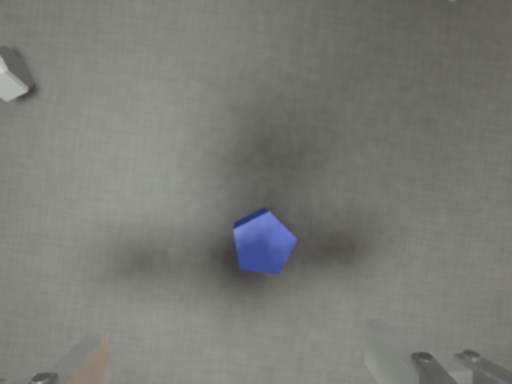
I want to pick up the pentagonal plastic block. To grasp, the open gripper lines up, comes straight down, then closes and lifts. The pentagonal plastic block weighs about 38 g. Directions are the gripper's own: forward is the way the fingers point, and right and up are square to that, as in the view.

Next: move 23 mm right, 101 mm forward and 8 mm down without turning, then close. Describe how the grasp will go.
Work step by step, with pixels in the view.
Open fingertips: [198, 286] and [339, 280]
Their height above the table: 16 mm
Way in: clear.
Between the pads: nothing. They close 2 mm to the side of it.
Answer: The fingers miss it, and close on air.
